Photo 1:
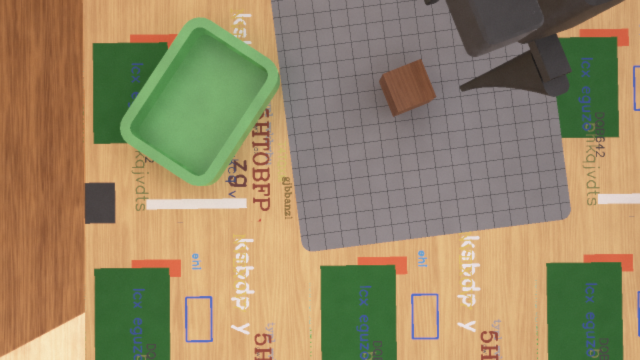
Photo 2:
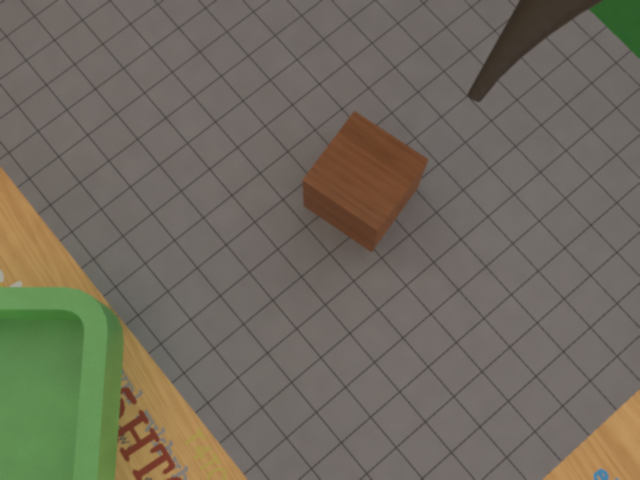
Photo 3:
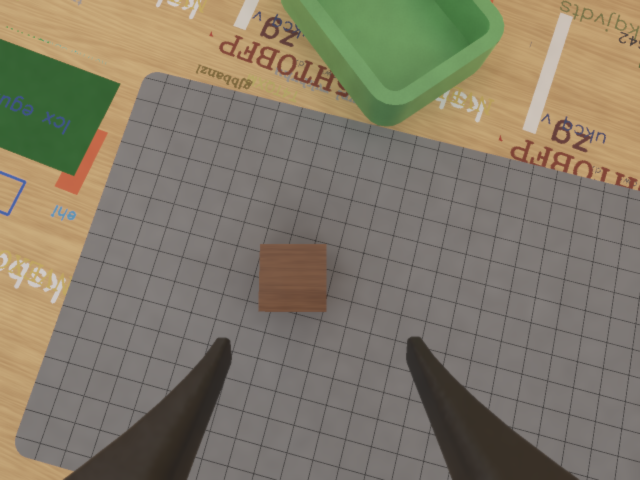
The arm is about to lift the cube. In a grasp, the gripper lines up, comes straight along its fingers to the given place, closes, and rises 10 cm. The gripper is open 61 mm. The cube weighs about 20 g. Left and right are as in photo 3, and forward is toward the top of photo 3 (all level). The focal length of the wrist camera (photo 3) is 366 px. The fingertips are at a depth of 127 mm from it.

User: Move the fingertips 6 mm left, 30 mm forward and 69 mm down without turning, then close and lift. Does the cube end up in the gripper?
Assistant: Yes

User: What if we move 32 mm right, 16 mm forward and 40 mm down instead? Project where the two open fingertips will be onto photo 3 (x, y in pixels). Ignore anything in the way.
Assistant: (321, 300) and (453, 299)

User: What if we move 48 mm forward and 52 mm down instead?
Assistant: (258, 236) and (378, 236)

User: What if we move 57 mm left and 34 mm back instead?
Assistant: (55, 456) and (238, 455)

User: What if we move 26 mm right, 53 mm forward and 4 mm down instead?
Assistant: (306, 204) and (467, 204)

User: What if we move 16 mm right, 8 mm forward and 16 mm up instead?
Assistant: (271, 332) and (470, 331)

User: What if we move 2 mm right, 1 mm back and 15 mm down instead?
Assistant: (246, 346) and (402, 346)

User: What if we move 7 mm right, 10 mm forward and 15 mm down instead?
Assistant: (258, 317) and (413, 316)

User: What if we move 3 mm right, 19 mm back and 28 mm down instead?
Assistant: (252, 387) and (399, 386)
